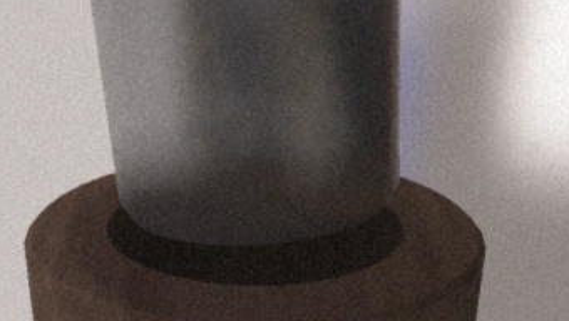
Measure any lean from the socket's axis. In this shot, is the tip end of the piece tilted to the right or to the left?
It's tilted to the right.

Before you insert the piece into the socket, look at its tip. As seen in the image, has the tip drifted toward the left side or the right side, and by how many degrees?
The right side, 4.4 degrees

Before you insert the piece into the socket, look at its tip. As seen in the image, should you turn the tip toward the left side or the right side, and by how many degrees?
The left side, 4.4 degrees

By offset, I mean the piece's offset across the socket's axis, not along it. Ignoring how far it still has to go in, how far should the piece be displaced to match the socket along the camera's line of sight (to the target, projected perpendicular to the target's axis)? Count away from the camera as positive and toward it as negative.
-3.0 mm
